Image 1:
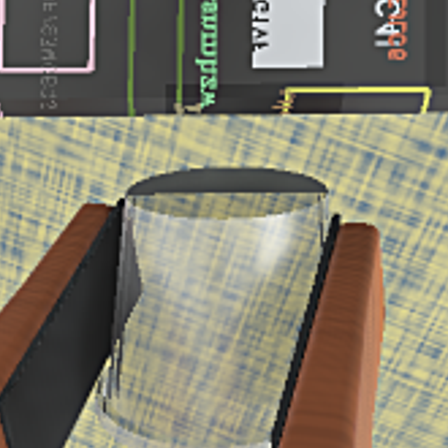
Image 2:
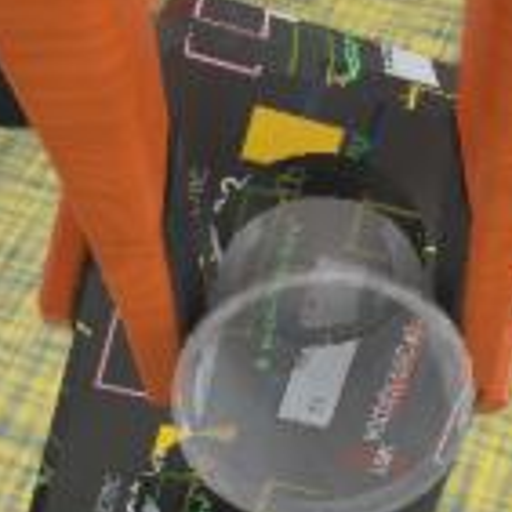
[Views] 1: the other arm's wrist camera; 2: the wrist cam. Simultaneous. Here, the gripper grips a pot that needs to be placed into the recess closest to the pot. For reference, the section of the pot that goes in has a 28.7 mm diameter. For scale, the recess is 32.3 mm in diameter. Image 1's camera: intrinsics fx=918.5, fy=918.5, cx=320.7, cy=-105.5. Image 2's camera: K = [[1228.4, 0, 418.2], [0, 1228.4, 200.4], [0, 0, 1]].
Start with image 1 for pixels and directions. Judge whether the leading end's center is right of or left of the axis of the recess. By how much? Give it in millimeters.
left, 0.3 mm

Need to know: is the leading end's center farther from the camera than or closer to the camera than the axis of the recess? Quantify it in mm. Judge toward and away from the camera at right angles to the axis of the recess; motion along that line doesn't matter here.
closer, 1.2 mm
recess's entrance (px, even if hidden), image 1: [231, 83]
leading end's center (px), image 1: [227, 190]
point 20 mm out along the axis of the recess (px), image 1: [229, 224]
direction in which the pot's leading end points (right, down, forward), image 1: [0.01, -1.00, 0.06]
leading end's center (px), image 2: [320, 292]
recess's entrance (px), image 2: [318, 252]
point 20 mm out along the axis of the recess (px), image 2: [321, 318]
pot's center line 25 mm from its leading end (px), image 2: [324, 390]
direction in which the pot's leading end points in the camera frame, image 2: [-0.09, -0.40, 0.91]
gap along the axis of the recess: 14.9 mm
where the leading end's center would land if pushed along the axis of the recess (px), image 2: [318, 245]
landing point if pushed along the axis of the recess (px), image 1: [229, 84]
